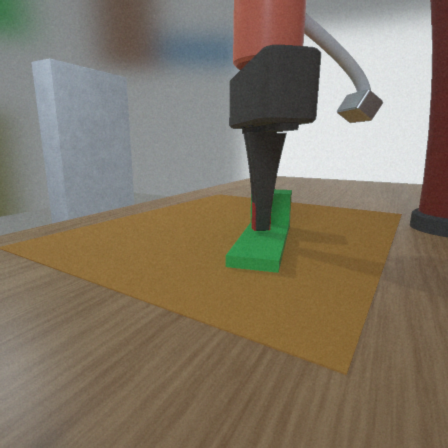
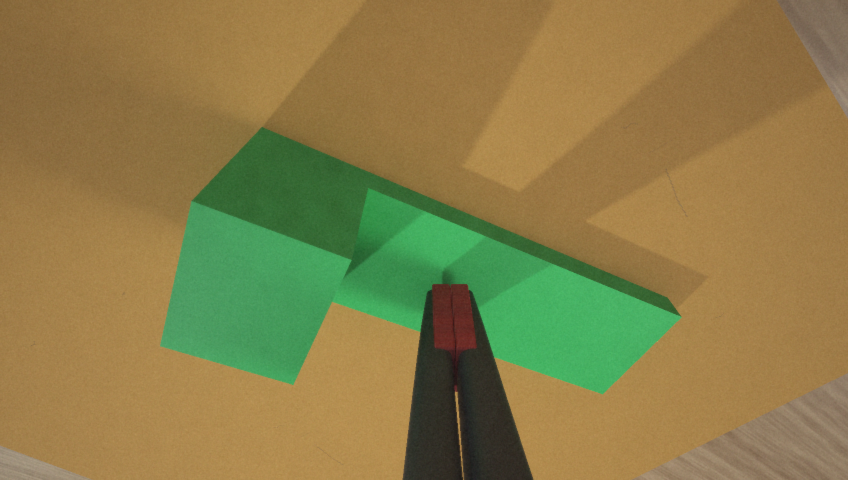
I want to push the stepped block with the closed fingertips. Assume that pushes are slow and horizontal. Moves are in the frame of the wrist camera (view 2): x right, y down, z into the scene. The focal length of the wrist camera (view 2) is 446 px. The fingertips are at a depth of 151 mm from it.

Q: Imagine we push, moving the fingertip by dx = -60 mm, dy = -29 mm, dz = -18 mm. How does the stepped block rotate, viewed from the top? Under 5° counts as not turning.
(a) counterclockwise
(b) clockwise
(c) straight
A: c
